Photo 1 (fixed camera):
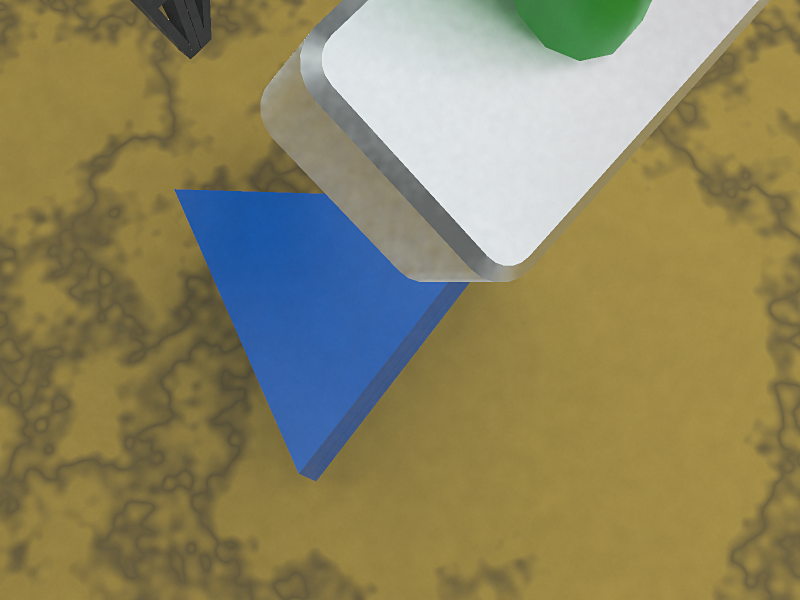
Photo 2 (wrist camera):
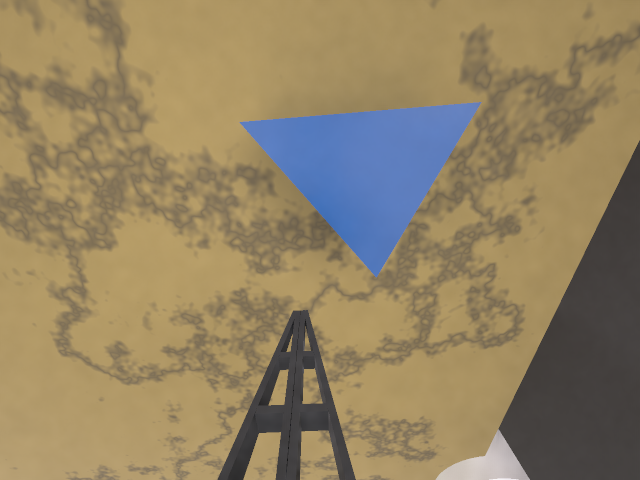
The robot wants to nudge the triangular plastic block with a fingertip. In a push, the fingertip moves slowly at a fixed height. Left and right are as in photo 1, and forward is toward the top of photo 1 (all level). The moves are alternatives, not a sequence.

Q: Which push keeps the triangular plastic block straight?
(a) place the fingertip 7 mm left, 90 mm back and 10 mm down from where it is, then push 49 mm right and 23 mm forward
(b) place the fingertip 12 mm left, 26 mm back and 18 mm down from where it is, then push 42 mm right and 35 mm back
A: (a)

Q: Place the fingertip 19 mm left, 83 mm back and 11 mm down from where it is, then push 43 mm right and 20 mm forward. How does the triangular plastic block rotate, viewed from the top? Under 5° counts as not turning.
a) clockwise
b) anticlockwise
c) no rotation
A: a

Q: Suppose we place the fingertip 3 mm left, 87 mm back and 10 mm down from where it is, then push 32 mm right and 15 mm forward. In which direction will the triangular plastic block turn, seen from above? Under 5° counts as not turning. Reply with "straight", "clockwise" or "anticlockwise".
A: straight

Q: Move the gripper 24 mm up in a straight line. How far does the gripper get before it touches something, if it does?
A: All the way
